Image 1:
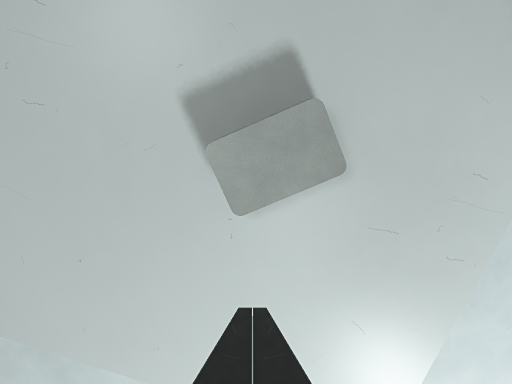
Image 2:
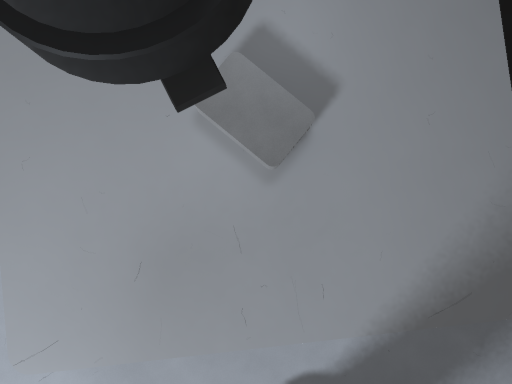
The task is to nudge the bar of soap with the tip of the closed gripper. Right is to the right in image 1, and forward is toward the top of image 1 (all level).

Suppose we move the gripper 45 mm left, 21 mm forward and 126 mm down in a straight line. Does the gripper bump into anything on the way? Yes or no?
No
